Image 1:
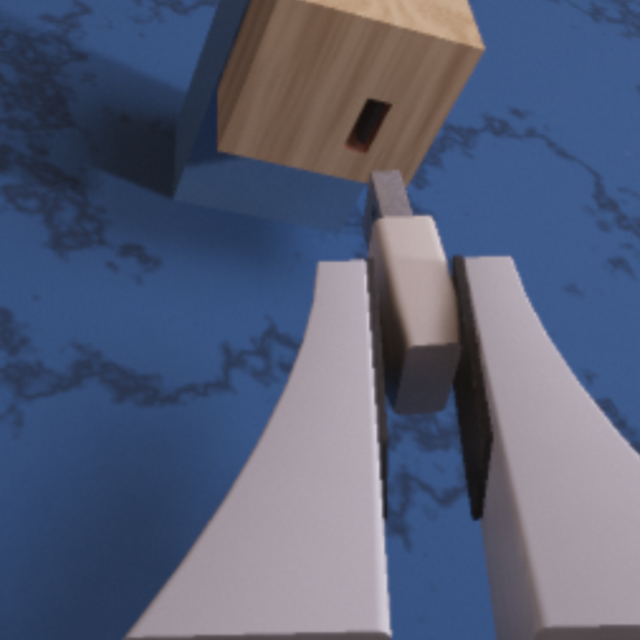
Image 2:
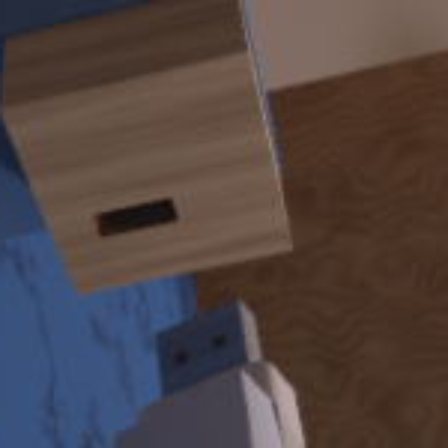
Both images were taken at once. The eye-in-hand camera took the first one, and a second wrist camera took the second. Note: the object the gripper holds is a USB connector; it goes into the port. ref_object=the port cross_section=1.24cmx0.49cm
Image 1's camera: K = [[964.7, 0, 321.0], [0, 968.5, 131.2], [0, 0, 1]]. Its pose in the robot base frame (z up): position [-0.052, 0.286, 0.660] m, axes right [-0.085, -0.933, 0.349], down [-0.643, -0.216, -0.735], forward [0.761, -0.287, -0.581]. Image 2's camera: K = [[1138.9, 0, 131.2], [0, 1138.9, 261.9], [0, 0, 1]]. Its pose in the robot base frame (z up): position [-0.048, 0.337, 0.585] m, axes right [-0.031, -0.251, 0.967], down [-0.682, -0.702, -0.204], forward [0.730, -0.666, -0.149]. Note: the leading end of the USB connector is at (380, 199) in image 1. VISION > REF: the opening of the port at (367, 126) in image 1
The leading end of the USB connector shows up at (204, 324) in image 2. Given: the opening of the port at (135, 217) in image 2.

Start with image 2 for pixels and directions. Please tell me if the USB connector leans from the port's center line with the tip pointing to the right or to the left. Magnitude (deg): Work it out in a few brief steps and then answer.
Tip at (204, 324)
10 mm back along its center line: (212, 387)
If it were straight, that would be at (210, 385)
The difference has a component of 2.0 px to the right
At about 8.34 px/mm, that's 2.0 / 8.34 = 0.2 mm
Its rear end leans asin(0.2 / 10) = 1° that way, so its tip points to the left
Answer: left, 1 degree
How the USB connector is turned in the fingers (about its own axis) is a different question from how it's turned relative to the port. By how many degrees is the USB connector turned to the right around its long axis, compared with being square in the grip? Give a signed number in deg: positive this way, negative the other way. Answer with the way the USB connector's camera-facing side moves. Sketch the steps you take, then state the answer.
Across its tip, its midline runs from (162, 342) to (246, 306)
Square in the fingers, that would run from (165, 344) to (244, 303)
So it's rolled about 6° to the right
Answer: +6
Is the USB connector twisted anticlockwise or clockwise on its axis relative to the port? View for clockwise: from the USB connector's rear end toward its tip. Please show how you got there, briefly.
Across its tip, its midline runs from (162, 342) to (246, 306)
Matched to the port, that would run from (158, 334) to (250, 314)
So it's rolled about 16° anticlockwise
Answer: anticlockwise
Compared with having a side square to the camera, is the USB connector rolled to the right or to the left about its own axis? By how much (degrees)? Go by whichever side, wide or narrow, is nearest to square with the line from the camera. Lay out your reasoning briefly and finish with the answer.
Across its tip, its midline runs from (162, 342) to (246, 306)
Square to the camera, that would run from (157, 331) to (251, 318)
So it's rolled about 23° to the left
Answer: left, 23 degrees
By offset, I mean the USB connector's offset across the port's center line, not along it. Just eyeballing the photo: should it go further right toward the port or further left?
It should go further left.
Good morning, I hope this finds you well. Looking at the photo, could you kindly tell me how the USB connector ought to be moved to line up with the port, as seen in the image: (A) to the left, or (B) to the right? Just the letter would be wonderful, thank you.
A
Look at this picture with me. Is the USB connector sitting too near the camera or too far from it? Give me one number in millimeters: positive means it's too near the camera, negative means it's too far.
+7.2 mm
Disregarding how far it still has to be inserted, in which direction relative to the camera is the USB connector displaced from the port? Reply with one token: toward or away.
toward
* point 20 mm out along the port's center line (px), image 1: (381, 203)
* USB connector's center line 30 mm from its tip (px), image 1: (422, 363)
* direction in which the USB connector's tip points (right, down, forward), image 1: [-0.13, -0.64, 0.76]
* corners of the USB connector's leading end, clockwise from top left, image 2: (154, 332), (238, 296), (254, 316), (171, 351)
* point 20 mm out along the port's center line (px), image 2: (140, 313)
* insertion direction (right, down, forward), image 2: [-0.03, -0.68, 0.73]
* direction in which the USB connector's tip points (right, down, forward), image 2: [-0.06, -0.71, 0.70]
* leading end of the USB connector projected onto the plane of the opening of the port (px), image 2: (188, 175)
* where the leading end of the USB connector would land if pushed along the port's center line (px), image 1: (357, 79)
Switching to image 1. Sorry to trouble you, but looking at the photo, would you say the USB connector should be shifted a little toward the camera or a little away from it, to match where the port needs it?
away
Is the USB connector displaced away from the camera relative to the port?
No
